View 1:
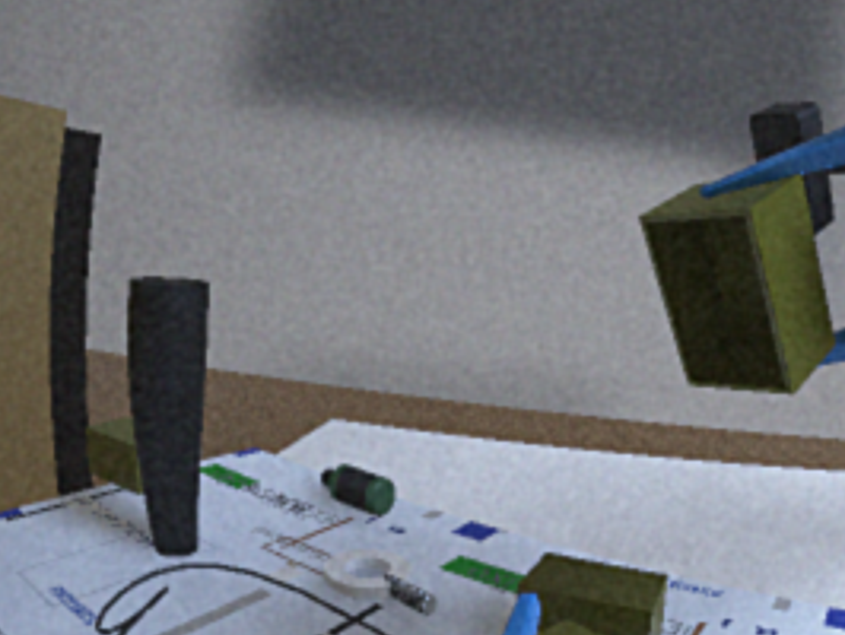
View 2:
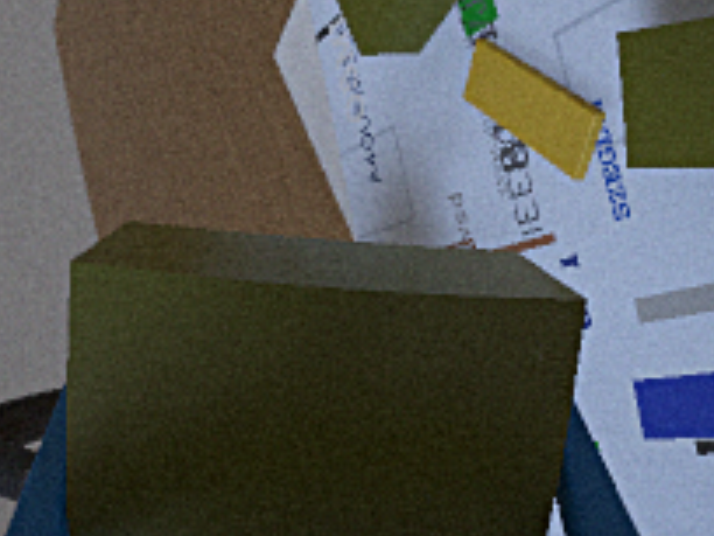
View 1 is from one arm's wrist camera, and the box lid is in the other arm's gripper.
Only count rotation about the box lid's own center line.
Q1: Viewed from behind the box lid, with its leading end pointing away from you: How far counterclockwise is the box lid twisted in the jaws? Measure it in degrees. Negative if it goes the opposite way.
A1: -7

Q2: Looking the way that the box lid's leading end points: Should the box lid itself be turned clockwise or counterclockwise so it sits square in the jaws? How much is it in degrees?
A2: 7° counterclockwise

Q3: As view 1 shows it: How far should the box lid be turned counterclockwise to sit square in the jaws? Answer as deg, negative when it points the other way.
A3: -7

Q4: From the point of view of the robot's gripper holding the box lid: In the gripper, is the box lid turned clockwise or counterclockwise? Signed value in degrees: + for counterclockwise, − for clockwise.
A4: -7
